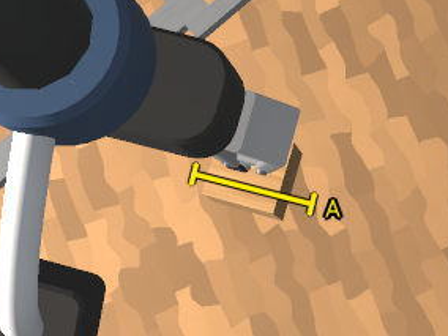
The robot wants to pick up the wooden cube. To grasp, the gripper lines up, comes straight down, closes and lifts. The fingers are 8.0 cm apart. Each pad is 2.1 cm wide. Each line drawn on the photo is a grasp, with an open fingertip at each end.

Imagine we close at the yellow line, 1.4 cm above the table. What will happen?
It's held firmly, and lifts cleanly.
